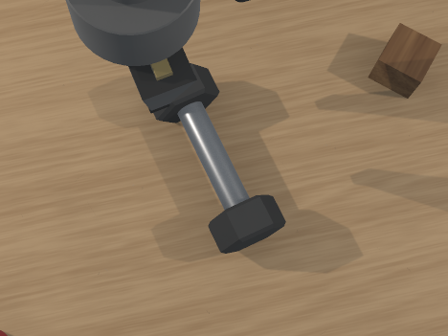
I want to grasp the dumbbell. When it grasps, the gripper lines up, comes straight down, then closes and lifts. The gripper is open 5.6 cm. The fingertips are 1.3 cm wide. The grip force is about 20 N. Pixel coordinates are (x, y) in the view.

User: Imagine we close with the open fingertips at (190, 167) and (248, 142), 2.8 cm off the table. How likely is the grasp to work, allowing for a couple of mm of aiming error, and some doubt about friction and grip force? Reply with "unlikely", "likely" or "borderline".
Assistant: borderline
